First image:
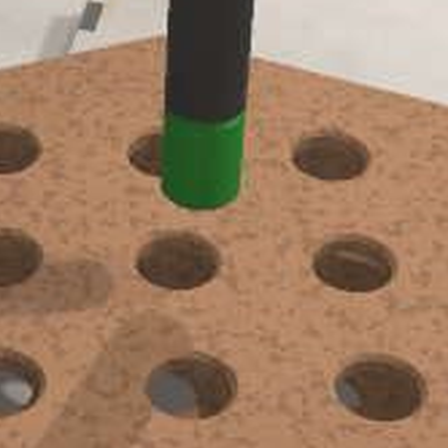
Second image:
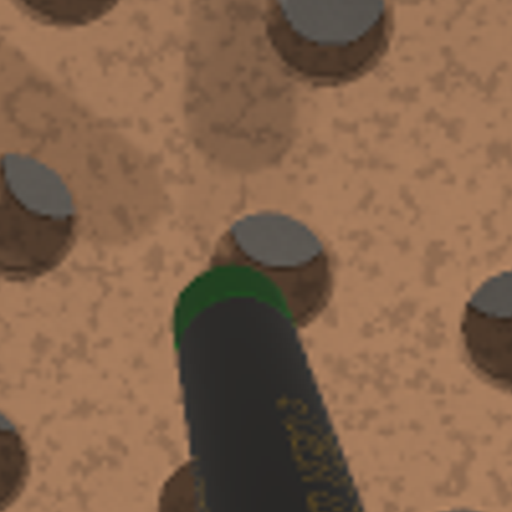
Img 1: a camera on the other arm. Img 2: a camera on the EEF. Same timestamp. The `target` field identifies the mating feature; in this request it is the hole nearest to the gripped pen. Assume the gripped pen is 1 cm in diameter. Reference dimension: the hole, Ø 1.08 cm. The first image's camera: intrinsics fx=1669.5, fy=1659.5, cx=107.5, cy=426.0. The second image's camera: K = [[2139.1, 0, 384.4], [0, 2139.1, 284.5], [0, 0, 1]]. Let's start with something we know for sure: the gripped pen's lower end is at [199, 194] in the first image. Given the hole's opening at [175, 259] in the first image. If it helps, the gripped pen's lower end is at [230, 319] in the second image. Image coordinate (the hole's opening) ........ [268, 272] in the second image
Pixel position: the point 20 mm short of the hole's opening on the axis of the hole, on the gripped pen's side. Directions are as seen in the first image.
[189, 136]
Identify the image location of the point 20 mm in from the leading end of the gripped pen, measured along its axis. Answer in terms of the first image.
[208, 49]
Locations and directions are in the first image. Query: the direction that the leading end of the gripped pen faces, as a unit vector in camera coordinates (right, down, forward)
[-0.02, 0.78, 0.63]
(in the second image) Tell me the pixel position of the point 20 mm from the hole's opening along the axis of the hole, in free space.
[255, 325]
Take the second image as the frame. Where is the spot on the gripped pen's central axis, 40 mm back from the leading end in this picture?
[266, 459]
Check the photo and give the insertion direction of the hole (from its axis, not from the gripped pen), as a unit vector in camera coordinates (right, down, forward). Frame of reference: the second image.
[0.00, -0.23, 0.97]
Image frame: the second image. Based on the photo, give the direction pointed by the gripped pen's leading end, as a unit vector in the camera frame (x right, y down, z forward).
[-0.13, -0.22, 0.97]
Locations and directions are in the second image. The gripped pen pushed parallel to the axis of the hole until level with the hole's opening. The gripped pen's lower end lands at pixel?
[240, 285]
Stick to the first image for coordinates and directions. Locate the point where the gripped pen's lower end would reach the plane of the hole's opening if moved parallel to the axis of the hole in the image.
[190, 270]
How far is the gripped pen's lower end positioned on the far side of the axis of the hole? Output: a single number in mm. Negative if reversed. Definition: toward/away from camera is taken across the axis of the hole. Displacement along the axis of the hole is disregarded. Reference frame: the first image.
-2
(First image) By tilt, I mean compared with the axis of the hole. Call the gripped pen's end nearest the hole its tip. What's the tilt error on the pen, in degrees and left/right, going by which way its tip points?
3° right
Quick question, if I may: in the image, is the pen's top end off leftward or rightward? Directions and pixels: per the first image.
It is off 3° leftward.
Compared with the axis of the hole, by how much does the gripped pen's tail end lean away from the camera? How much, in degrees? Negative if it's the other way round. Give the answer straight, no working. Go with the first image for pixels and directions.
7
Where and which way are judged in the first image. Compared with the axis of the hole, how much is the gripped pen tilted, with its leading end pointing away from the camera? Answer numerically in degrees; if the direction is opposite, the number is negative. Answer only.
-7
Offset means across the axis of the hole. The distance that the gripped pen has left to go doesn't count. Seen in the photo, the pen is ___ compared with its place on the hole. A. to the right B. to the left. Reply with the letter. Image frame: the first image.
A
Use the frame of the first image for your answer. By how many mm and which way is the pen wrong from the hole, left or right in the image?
2 mm right
